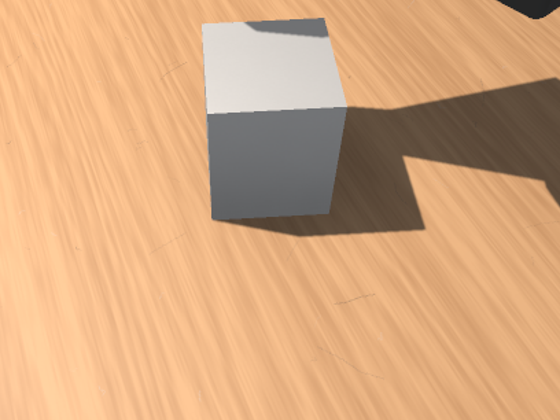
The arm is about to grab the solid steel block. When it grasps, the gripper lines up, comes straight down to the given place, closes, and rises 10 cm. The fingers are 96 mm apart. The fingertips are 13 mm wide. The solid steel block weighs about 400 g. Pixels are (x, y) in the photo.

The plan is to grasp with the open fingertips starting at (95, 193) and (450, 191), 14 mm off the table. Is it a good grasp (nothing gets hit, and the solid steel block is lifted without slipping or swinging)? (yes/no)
yes
